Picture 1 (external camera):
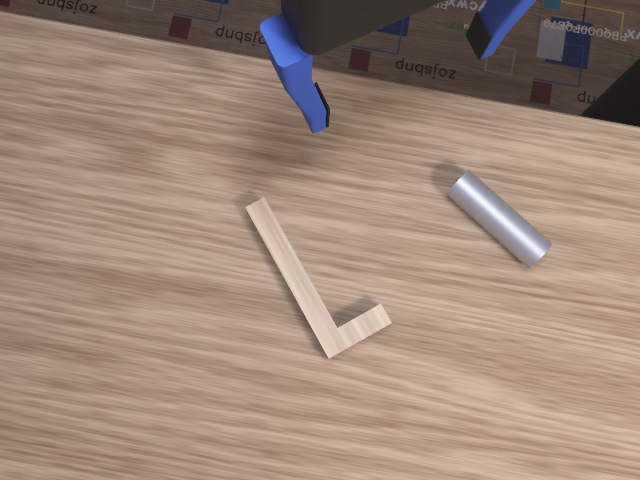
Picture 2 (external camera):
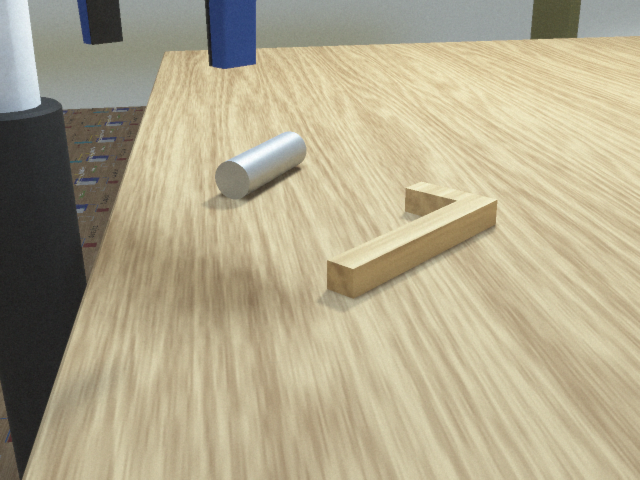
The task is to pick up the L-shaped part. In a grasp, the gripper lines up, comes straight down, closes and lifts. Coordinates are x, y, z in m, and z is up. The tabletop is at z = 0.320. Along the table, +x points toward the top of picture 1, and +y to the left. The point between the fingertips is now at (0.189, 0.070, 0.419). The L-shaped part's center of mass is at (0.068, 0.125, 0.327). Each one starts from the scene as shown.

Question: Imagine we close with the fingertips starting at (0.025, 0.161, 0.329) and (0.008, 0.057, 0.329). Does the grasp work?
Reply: No.

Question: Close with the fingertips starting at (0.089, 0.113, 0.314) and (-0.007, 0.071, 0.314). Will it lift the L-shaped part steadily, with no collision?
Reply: No

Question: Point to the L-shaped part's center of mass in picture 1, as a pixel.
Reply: (311, 288)

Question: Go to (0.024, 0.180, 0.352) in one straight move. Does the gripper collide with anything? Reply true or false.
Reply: false

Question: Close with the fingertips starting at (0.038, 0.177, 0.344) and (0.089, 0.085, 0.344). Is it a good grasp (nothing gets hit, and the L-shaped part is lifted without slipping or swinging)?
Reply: No

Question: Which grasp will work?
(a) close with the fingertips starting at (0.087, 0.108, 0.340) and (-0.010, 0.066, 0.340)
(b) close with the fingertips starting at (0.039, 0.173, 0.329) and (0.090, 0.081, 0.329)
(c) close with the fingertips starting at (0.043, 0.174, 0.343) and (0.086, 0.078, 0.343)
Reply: (b)
